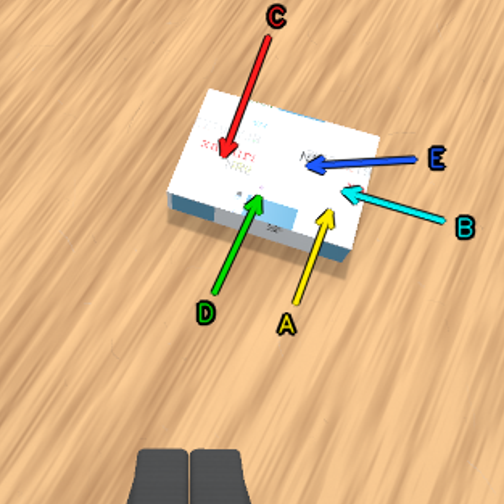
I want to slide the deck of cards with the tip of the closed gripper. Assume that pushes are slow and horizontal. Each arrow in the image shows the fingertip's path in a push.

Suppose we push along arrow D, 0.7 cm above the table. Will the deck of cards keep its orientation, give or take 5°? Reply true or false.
true

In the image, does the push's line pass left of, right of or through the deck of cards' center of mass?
Through it

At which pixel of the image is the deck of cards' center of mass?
(272, 172)

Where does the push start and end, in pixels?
From (214, 292) to (258, 198)
